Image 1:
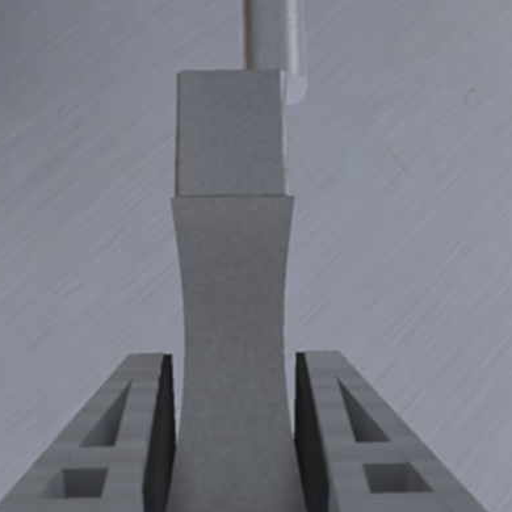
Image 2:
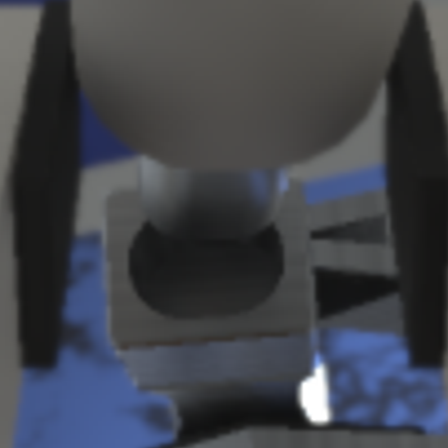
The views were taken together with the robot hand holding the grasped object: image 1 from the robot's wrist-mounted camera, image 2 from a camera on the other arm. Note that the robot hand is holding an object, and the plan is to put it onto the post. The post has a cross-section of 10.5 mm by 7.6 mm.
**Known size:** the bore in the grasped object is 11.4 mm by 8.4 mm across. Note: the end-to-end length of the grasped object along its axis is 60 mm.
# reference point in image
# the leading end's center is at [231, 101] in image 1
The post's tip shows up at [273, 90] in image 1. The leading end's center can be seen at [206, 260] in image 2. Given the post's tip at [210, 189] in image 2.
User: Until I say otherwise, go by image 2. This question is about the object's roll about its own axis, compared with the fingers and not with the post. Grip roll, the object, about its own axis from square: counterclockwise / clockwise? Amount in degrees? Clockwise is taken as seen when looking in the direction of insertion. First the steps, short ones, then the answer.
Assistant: Across its leading end, its midline runs from [103, 268] to [308, 251]
Square in the fingers, that would run from [103, 268] to [308, 251]
So it's rolled about 0°
Answer: 0 degrees
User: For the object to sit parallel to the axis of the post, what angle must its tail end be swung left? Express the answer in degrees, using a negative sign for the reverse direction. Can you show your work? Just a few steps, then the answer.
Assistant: Leading end at [206, 260]
50 mm back along its center line: [249, 388]
If it were straight, that would be at [186, 390]
The difference has a component of 61.7 px right
At about 10.68 px/mm, that's 61.7 / 10.68 = 5.8 mm
Its tail end leans asin(5.8 / 50) = 7° that way, so its leading end points left
Answer: 7
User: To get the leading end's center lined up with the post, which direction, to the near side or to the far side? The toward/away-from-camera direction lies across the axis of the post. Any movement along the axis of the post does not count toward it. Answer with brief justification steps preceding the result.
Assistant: Image 2: leading end at [206, 260], post at [210, 189]
Image 1: leading end at [231, 101], post at [273, 90]
Let g be the gap along the axis, d the offset away from image 2's camera, and s the offset to the right in image 2
s ≈ 0.4 mm
In image 2 it looks 5.1 mm out along the axis: 0.28 g - 0.96 d = 5.1
In image 1 it looks 1.0 mm out along the axis: 0.92 g - 0.05 d - 0.38 s = 1.0
Solving: g = 1.0 mm, d = -5.0 mm
Answer: Far side
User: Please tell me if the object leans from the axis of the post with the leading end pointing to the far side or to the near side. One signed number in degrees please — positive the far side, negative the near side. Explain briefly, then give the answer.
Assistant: Leading end at [206, 260]
50 mm back along its center line: [249, 388]
If it were straight, that would be at [186, 390]
The difference has a component of 10.2 px to the far side
At about 10.63 px/mm, that's 10.2 / 10.63 = 1.0 mm
Its tail end leans asin(1.0 / 50) = 1° that way, so its leading end points to the near side
Answer: -1
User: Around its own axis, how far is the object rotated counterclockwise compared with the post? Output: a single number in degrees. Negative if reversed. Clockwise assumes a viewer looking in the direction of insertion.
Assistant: -1
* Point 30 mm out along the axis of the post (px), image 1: [282, 352]
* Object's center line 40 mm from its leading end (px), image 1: [235, 463]
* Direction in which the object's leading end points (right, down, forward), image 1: [-0.01, -0.94, 0.34]
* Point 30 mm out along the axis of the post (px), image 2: [197, 285]
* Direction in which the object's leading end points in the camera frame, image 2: [-0.07, -0.34, -0.94]
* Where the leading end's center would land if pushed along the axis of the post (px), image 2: [206, 256]
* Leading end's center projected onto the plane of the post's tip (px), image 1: [231, 93]
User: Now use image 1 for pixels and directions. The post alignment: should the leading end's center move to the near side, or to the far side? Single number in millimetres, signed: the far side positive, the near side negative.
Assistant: -0.4
